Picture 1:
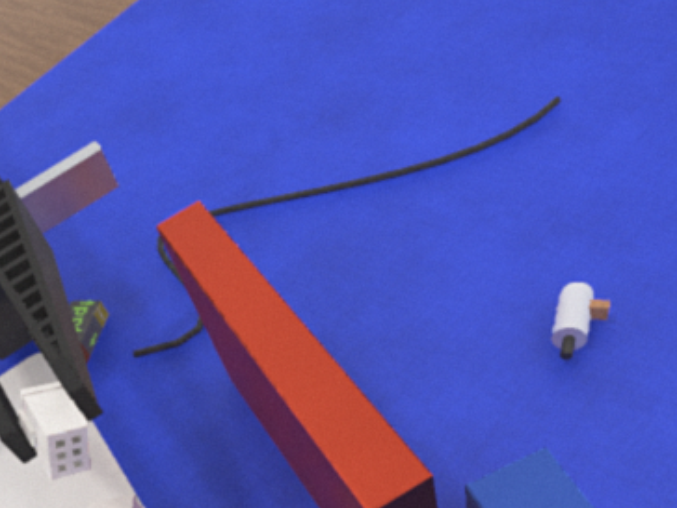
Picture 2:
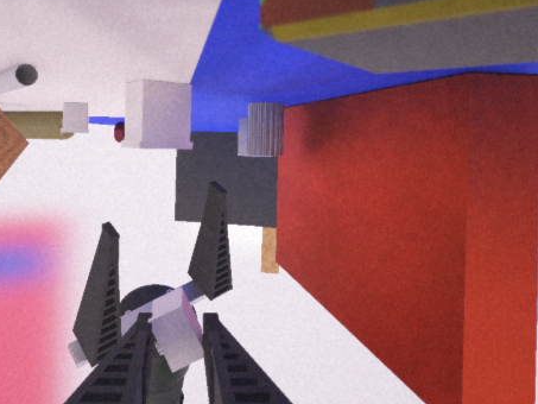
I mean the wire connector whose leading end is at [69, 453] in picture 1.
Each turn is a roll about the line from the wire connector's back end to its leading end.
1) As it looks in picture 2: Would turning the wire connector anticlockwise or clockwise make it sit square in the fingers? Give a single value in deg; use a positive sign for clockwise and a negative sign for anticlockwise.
26

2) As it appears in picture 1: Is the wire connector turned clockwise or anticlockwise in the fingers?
Clockwise

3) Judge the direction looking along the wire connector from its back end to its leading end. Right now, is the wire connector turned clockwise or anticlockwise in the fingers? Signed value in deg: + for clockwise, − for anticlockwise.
-26

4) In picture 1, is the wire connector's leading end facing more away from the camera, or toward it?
Toward
